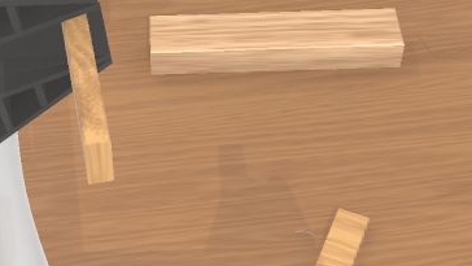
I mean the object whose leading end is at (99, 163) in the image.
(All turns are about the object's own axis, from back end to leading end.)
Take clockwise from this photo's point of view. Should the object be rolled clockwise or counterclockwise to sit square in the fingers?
Counterclockwise
